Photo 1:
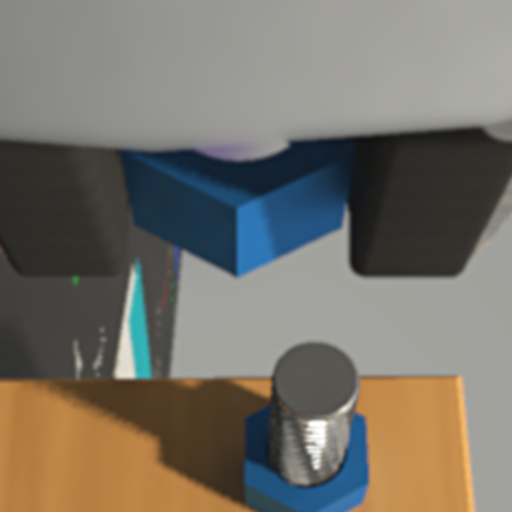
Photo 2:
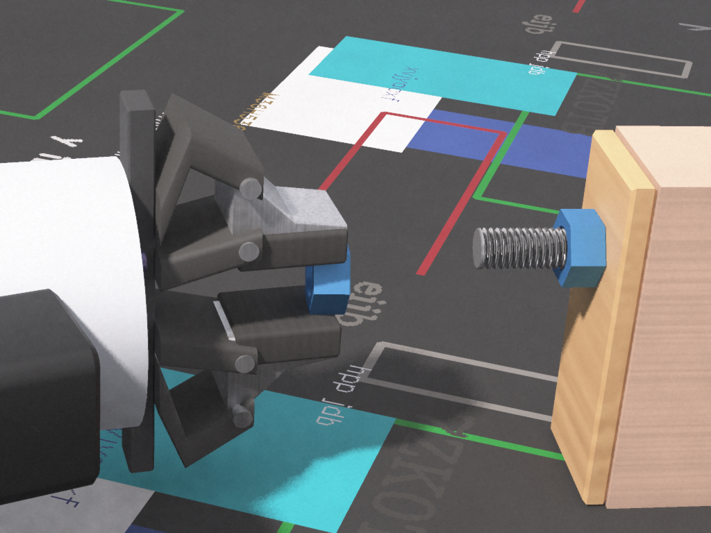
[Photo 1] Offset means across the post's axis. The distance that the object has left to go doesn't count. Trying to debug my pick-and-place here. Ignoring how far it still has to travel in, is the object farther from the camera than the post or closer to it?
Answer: Farther
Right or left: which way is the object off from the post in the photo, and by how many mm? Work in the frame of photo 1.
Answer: Left, 8.0 mm
